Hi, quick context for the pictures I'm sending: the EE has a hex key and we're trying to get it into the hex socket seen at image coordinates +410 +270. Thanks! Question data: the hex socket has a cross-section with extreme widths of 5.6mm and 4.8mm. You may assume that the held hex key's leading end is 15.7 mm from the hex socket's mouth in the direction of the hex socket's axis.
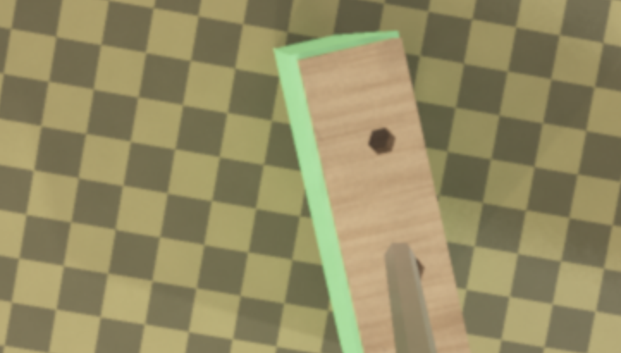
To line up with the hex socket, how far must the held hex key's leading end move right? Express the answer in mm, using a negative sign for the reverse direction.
5.4
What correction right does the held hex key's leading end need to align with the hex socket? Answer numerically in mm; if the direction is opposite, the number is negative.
5.4
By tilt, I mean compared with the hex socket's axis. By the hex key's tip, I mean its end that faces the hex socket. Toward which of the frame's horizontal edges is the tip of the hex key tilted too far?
Toward the top edge
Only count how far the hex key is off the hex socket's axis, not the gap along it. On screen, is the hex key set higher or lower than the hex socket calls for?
higher
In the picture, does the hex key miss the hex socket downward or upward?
It misses upward in the picture.
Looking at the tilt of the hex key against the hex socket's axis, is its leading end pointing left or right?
Right
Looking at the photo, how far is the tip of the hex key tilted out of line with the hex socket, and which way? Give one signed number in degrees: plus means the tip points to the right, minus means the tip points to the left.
8°
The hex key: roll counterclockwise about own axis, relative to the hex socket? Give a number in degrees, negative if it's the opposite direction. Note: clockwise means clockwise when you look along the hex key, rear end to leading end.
-12
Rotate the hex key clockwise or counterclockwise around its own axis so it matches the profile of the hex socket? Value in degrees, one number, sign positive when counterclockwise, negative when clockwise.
12
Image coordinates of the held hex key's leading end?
(399, 254)
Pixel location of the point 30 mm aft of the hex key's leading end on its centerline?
(415, 344)
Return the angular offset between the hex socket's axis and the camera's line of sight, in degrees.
21°
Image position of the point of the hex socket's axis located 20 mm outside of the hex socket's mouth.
(437, 309)
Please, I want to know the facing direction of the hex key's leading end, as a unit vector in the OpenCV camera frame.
[0.11, -0.13, 0.98]
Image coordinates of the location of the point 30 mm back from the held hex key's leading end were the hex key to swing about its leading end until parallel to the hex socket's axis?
(446, 323)
